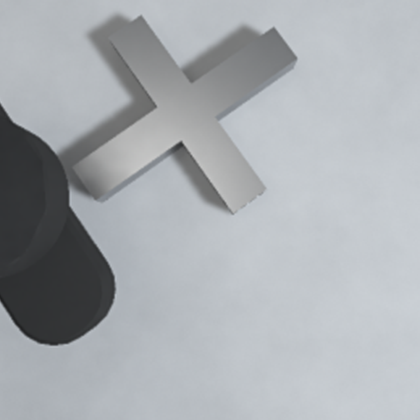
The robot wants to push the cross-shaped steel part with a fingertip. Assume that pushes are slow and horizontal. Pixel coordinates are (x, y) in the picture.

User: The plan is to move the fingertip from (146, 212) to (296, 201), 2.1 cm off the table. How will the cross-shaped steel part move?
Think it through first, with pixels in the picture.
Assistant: In the picture, it goes mostly right.
The center of mass is at (187, 115).
The push's line passes below the center of mass.
Pushing right, below the center of mass, turns it counterclockwise.
Answer: It slides, and turns counterclockwise by about 20° (seen from above).
